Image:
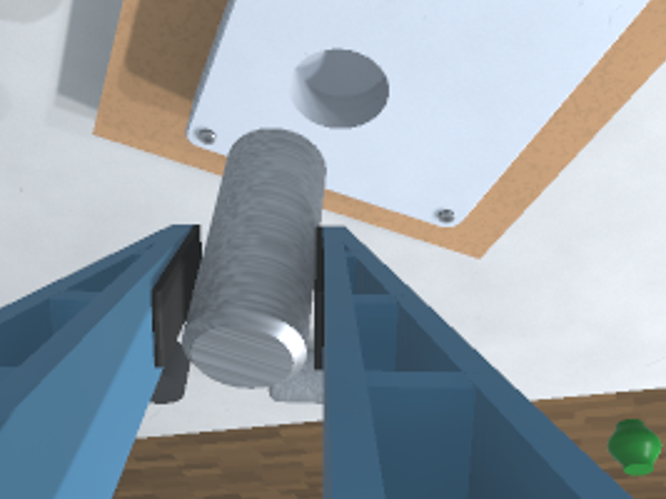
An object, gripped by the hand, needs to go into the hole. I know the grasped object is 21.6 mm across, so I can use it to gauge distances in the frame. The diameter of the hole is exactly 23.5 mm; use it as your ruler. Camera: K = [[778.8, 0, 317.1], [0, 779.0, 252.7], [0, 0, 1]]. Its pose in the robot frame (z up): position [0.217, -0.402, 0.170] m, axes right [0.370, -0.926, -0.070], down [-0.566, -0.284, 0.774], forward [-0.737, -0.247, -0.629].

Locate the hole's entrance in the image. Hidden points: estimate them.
[338, 90]

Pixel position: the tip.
[277, 162]

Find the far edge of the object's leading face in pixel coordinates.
[275, 192]

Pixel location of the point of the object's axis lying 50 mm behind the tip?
[244, 346]

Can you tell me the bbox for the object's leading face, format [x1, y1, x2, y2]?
[237, 130, 317, 193]

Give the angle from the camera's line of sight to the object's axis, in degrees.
40 deg

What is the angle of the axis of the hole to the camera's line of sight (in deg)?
39 deg

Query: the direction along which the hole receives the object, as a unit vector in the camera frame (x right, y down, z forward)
[0.07, -0.77, 0.63]

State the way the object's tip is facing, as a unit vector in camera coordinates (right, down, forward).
[0.08, -0.71, 0.70]

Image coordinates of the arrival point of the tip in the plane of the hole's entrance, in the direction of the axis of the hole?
[287, 92]

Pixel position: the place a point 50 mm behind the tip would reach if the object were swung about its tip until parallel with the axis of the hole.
[248, 361]

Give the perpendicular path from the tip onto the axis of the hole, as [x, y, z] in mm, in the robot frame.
[5.7, -10.8, 0.0]

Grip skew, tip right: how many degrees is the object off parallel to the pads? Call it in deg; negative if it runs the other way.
4

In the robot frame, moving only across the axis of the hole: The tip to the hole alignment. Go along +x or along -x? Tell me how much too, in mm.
+x, 6 mm

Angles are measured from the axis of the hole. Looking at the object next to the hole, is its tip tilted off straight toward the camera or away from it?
Its tip is tilted off away from the camera.

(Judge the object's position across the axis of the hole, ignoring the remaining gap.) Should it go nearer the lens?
Yes

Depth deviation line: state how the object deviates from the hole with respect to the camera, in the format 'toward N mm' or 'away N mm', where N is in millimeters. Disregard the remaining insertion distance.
away 2 mm

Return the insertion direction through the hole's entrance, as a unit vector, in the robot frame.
[0.00, 0.00, -1.00]

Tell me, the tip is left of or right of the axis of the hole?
Left

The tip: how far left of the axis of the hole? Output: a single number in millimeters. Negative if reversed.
12
